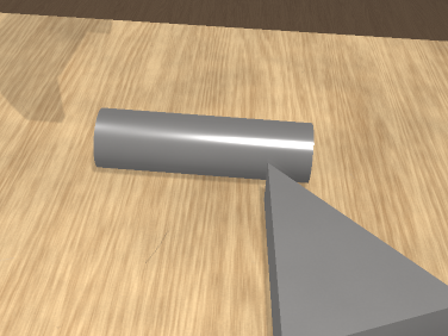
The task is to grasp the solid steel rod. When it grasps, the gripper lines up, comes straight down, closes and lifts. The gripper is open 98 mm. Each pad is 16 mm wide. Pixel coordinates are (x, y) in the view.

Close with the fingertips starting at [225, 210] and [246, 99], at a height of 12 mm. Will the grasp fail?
No.
